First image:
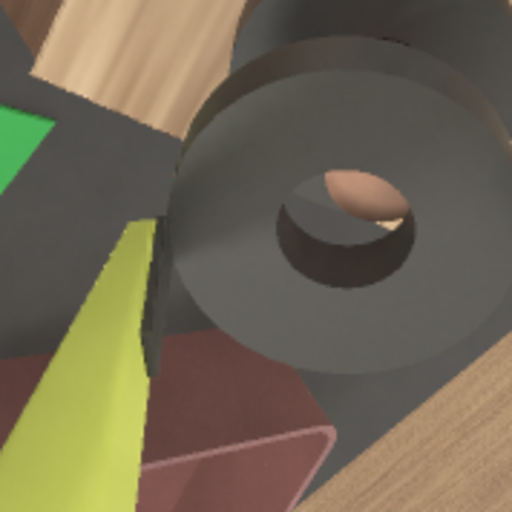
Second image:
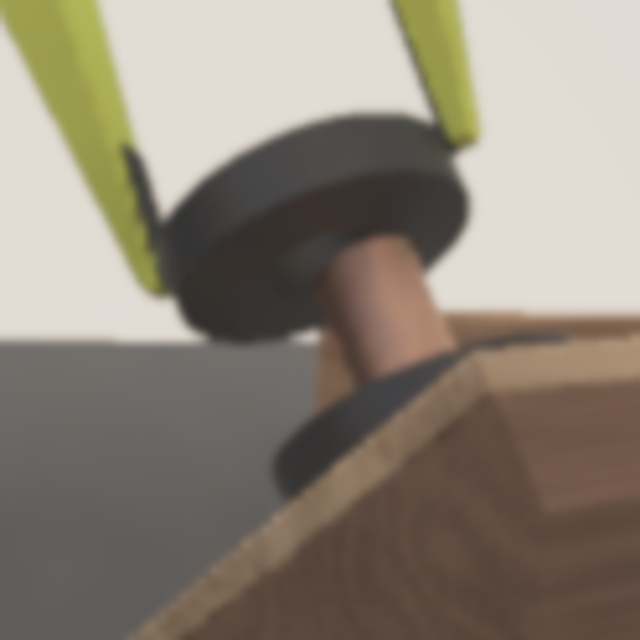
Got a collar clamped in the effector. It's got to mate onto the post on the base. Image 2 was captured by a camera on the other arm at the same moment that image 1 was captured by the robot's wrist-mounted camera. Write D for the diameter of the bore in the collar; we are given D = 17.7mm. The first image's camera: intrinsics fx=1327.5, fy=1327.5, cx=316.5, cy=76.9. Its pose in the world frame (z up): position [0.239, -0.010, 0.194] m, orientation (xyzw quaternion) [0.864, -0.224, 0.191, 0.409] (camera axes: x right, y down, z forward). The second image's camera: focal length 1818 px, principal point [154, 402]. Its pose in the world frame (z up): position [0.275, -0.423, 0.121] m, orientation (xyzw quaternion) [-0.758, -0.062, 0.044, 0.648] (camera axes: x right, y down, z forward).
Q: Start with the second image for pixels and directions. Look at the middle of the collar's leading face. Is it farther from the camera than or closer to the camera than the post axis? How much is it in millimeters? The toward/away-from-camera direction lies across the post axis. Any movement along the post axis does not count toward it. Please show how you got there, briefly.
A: The second image: leading end at [326, 263], post at [361, 266]
The first image: leading end at [347, 189], post at [381, 175]
Let g be the gap along the axis, d the offset away from the second image's camera, and s the offset to the right in the second image
s ≈ -4.5 mm
In the second image it looks 2.4 mm out along the axis: 0.92 g - 0.38 d = 2.4
In the first image it looks 1.7 mm out along the axis: 0.54 g - 0.81 d - 0.23 s = 1.7
Solving: g = 3.1 mm, d = 1.3 mm
Answer: Farther, 1.3 mm
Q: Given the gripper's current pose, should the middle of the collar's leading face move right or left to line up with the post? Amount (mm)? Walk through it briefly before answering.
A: Leading end at [326, 263], post at [361, 266]
Gap along the axis ≈ 3.1 mm
Pushed straight on, it lands at [334, 281]
Its miss has a component of 31.6 px left
Scale that way ≈ 7.03 px/mm
Offset = 31.6 / 7.03 = 4.5 mm
Answer: Right, 4.5 mm
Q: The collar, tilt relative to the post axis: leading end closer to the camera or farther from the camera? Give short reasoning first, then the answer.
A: Leading end at [326, 263]
10 mm back along its center line: [302, 206]
If it were straight, that would be at [302, 205]
The difference has a component of 1.2 px farther from the camera
At about 2.89 px/mm, that's 1.2 / 2.89 = 0.4 mm
Its rear end leans asin(0.4 / 10) = 2° that way, so its leading end points closer to the camera
Answer: Closer
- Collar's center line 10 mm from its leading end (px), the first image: [345, 230]
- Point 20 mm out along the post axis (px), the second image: [312, 150]
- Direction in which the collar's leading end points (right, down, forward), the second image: [0.31, 0.86, -0.39]
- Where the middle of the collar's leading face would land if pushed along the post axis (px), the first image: [347, 177]
